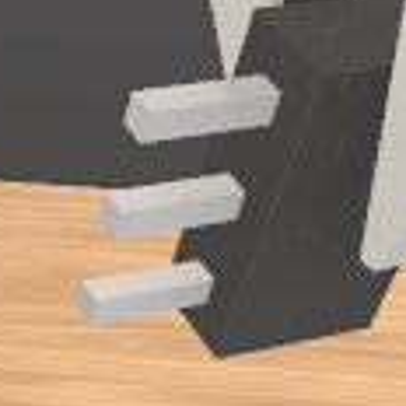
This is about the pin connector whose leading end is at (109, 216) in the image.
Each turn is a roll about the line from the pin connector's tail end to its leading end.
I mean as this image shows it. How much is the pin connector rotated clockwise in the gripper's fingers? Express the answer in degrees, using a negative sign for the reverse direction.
8
